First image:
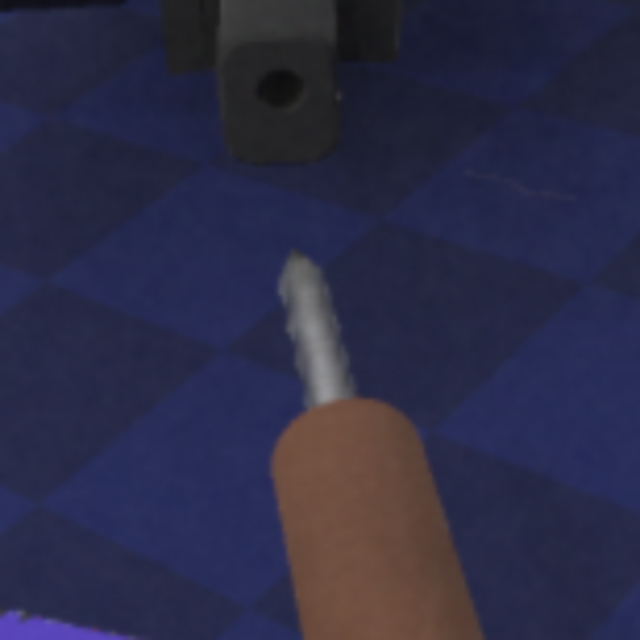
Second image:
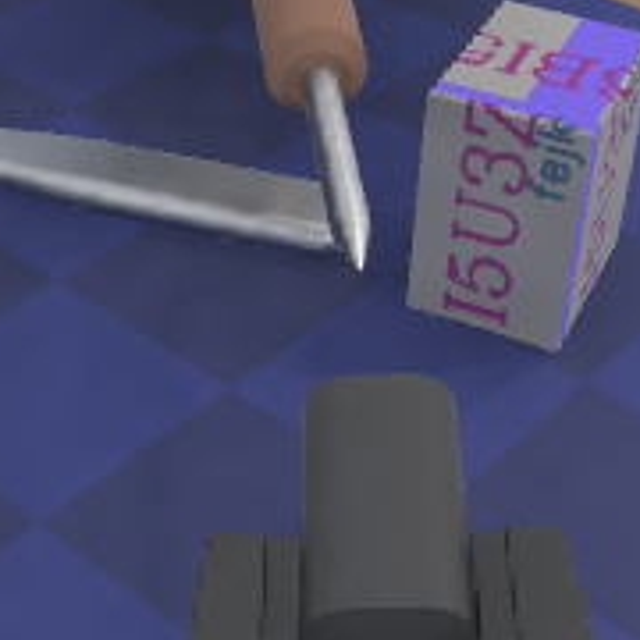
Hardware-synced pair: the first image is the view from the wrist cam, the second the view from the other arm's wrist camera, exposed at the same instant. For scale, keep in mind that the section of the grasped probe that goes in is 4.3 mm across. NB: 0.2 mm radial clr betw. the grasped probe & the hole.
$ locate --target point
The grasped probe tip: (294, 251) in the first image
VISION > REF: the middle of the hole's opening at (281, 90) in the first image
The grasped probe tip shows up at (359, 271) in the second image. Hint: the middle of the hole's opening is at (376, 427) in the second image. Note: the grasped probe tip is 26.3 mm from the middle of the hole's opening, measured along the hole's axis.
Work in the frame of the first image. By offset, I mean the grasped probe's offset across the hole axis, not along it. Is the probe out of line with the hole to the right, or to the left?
right

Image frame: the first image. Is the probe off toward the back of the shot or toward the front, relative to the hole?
Toward the back

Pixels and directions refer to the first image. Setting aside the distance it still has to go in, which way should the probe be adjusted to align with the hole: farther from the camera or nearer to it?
Nearer

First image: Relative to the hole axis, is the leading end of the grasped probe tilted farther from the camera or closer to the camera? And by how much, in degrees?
farther, 5°

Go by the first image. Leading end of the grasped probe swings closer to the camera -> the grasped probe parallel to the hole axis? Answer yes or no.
yes

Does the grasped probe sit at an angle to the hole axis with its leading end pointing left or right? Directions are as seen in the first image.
left

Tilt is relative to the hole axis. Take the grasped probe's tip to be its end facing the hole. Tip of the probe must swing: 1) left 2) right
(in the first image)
2
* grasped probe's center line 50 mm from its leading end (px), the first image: (376, 575)
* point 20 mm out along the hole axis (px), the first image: (280, 187)
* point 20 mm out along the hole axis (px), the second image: (371, 283)
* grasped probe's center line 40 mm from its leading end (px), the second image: (312, 49)
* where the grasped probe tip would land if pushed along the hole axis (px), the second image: (364, 456)
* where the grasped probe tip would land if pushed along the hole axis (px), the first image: (293, 118)

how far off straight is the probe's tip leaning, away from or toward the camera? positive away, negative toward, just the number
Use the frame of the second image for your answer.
+4°

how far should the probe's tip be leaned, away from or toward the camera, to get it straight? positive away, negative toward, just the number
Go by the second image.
-4°

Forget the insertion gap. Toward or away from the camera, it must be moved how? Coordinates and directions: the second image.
Toward the camera

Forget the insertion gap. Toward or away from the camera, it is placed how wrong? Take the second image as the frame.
Too far away from the camera
